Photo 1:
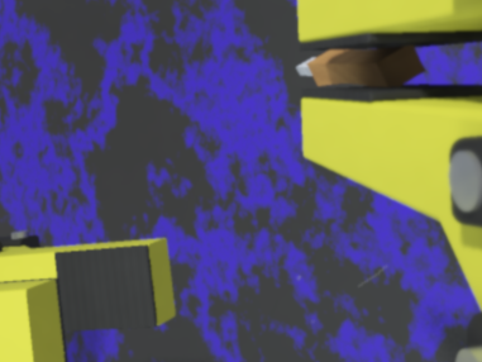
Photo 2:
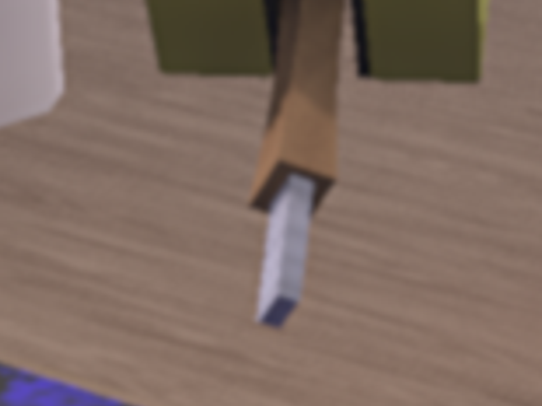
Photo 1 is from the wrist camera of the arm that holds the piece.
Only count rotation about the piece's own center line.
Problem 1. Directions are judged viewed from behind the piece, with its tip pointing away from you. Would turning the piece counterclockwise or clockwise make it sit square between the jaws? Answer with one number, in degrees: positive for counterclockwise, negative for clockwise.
-27
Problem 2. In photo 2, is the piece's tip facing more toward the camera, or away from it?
toward
